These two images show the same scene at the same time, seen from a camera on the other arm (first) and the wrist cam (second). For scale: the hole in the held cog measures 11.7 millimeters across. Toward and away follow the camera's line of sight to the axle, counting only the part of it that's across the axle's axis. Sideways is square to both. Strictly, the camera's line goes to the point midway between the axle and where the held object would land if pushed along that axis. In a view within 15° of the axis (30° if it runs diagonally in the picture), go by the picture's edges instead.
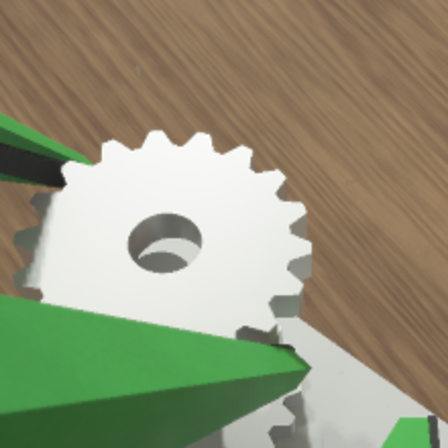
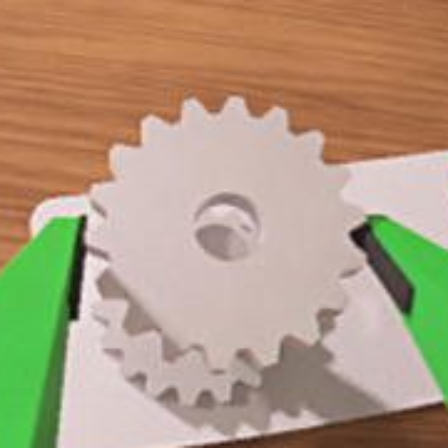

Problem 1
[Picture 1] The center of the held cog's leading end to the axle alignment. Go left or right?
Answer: left
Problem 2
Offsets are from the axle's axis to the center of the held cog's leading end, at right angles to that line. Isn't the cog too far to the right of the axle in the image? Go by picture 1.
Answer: Yes
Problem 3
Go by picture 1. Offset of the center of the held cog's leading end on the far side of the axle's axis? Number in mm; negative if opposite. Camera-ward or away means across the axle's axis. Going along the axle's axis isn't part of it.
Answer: 0
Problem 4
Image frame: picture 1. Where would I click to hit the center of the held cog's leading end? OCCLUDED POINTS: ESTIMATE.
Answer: (171, 266)
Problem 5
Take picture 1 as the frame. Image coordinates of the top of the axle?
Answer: (159, 278)
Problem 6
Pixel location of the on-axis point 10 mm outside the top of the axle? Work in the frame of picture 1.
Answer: (149, 244)
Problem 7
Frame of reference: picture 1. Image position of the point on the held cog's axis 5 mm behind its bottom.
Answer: (167, 249)
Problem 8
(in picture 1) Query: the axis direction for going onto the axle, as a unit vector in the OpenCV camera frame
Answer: [-0.10, 0.47, 0.88]
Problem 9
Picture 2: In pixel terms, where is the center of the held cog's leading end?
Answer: (224, 238)
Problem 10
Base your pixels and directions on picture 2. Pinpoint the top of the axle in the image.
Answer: (216, 254)
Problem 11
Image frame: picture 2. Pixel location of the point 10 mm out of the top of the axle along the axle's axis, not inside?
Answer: (223, 239)
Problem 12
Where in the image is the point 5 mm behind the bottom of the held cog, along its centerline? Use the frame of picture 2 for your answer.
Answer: (227, 230)
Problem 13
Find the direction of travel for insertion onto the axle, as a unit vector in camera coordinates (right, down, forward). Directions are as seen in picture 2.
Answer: [0.00, 0.37, 0.93]
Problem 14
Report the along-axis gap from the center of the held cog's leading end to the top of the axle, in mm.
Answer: 3
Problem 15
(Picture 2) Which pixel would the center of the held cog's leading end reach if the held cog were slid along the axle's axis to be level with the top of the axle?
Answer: (222, 242)
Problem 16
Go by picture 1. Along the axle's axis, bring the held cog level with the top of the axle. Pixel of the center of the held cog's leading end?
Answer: (173, 275)
